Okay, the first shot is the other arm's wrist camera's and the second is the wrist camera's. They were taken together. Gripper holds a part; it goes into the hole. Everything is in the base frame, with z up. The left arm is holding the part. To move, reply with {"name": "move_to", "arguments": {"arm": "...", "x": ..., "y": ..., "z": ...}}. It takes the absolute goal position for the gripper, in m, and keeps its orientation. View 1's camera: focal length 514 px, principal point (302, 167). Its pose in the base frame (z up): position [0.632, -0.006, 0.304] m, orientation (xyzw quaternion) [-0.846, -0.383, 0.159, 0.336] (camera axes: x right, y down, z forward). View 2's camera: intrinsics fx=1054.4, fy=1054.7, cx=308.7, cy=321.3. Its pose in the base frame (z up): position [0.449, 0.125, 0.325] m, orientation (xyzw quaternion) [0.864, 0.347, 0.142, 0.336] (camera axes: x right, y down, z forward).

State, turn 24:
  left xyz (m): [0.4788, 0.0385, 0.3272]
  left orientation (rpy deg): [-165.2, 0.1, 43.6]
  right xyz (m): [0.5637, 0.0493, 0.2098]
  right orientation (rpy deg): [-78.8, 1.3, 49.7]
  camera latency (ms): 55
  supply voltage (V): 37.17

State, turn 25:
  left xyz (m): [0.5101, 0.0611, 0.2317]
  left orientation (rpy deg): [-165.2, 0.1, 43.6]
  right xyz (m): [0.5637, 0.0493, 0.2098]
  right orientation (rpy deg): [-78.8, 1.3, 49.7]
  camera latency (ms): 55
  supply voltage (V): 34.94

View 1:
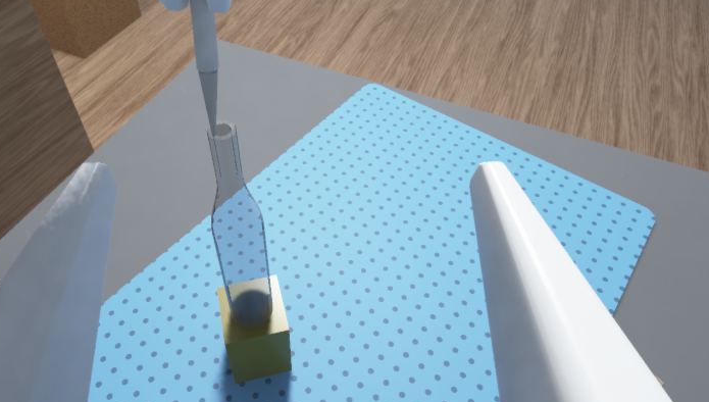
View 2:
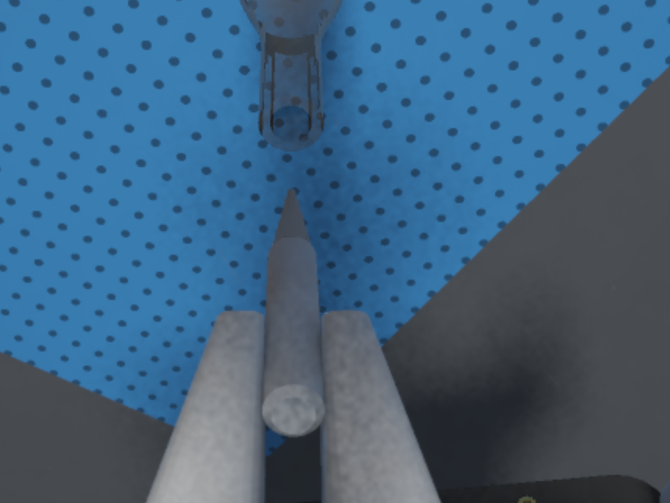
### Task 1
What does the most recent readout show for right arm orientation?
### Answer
[-78.8, 1.3, 49.7]
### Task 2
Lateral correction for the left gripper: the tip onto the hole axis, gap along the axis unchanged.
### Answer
{"name": "move_to", "arguments": {"arm": "left", "x": 0.5038, "y": 0.0677, "z": 0.2317}}
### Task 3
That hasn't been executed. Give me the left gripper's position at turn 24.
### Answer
[0.4788, 0.0385, 0.3272]
